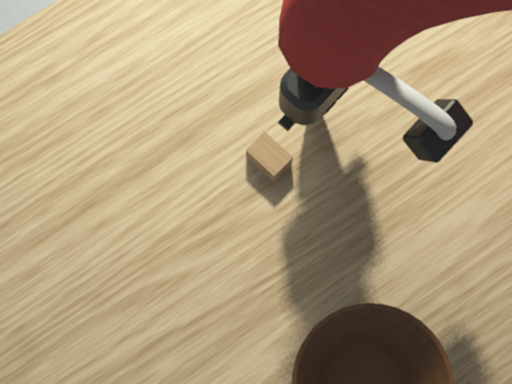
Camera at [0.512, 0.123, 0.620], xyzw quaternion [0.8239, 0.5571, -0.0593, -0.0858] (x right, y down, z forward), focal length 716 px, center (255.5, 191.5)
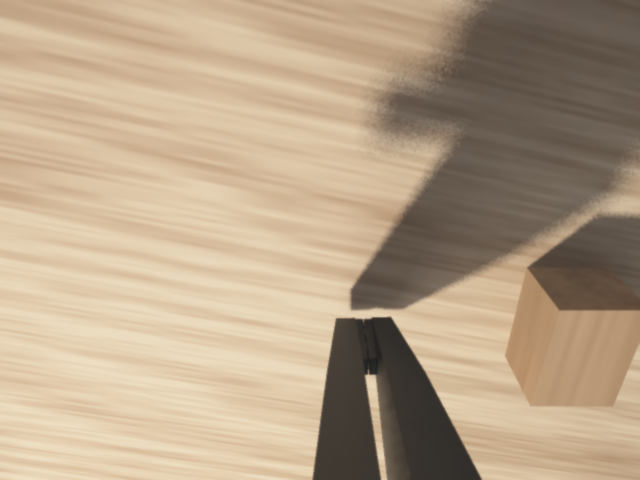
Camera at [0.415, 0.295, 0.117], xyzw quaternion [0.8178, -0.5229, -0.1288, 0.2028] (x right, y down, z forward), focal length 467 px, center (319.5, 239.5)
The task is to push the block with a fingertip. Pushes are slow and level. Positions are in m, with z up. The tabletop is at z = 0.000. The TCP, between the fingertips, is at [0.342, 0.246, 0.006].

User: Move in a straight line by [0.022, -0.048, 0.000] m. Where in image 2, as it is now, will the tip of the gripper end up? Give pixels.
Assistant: [538, 325]

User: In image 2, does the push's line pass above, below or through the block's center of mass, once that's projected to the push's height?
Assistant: Through it

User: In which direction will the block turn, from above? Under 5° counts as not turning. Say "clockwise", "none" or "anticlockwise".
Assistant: none

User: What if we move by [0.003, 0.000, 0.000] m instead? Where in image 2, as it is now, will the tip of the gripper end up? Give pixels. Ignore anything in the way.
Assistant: [367, 317]
